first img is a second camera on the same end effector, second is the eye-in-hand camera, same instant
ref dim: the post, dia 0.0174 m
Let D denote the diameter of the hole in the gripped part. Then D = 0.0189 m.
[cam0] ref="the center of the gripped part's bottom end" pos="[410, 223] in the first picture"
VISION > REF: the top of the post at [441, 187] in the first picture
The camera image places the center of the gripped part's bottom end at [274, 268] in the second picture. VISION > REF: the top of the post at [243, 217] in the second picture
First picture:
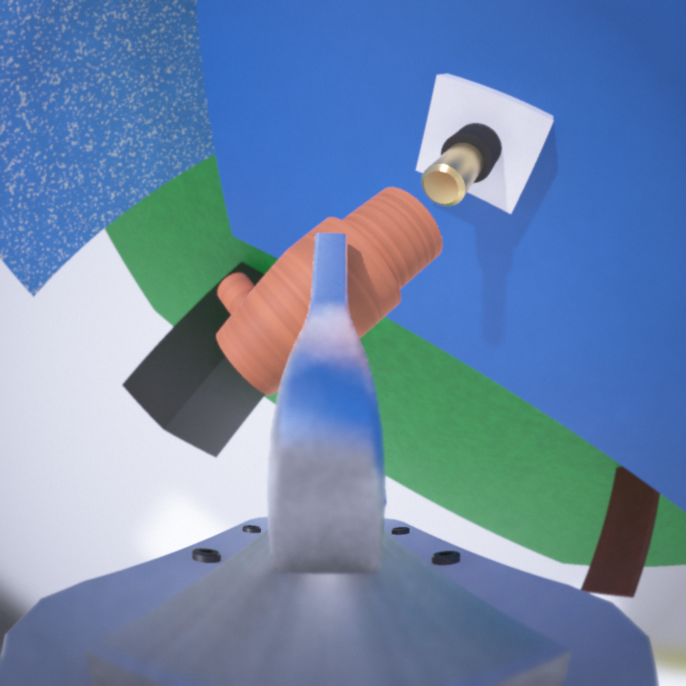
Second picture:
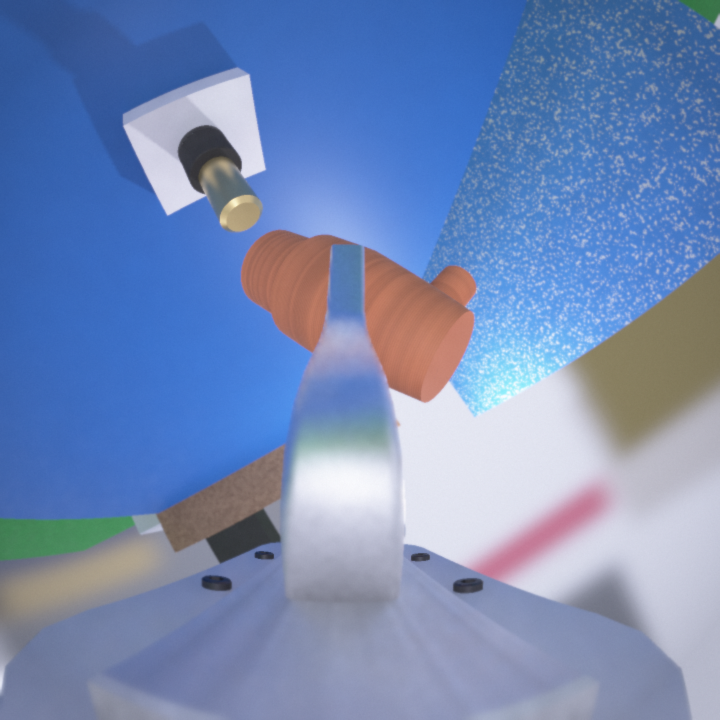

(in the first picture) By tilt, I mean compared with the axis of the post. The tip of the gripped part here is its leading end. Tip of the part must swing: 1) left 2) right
1
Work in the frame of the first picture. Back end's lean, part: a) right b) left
b
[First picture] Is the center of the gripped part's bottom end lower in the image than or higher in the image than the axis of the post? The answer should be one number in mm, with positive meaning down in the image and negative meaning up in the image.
0.1
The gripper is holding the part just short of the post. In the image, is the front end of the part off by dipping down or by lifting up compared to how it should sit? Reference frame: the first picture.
up
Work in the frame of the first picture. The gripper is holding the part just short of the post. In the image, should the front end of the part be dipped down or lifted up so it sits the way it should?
down
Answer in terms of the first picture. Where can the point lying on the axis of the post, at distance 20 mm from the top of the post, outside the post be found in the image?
[421, 209]
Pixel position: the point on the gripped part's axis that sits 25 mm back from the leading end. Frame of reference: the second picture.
[328, 294]
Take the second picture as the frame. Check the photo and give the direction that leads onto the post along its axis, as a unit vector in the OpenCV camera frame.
[-0.54, -0.80, 0.27]
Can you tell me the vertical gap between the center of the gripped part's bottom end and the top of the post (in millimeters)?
29.3
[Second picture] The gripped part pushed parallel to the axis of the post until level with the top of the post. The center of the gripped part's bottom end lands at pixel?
[243, 217]
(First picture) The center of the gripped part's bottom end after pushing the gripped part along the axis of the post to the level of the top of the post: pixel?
[441, 187]
